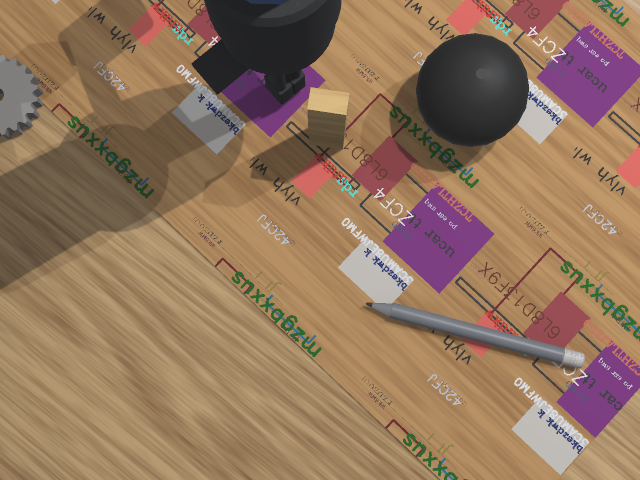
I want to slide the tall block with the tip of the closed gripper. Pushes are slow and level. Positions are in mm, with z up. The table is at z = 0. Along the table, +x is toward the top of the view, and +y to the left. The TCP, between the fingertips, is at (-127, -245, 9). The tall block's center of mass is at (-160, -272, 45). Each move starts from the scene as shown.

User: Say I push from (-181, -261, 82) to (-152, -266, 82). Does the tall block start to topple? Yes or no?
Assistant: Yes

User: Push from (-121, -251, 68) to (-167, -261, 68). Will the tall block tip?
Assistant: Yes.

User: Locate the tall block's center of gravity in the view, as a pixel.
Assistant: (327, 120)

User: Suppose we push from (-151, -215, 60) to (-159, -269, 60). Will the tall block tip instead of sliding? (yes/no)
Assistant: yes

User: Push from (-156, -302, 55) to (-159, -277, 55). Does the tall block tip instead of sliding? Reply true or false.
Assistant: true

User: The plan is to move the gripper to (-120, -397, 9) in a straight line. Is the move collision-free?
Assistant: No

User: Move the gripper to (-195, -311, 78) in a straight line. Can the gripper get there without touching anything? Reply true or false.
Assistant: false
